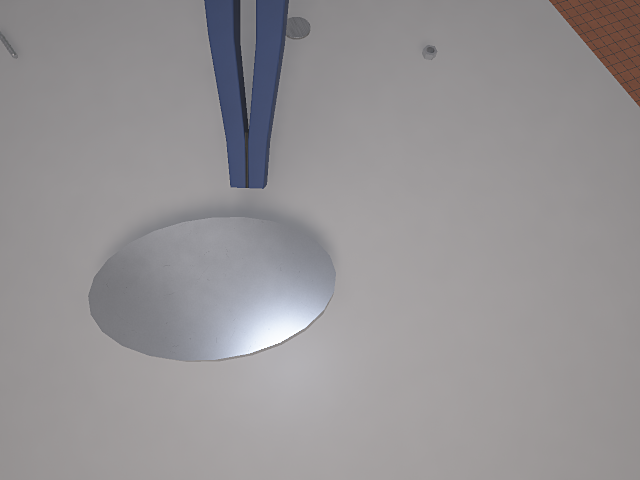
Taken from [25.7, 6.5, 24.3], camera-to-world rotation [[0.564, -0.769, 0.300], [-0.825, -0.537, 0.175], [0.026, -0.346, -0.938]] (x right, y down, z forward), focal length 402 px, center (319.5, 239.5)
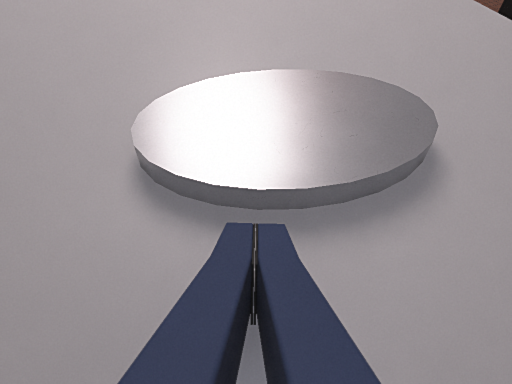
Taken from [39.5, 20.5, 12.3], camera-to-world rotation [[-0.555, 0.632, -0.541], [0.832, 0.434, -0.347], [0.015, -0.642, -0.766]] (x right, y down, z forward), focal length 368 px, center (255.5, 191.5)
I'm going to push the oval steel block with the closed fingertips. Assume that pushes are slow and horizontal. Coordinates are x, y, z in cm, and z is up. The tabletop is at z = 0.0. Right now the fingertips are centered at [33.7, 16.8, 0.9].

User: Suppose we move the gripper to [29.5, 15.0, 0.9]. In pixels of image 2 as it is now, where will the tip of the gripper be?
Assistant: [275, 159]

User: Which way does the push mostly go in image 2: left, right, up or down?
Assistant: up

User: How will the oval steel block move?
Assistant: It slides along with almost no turn.
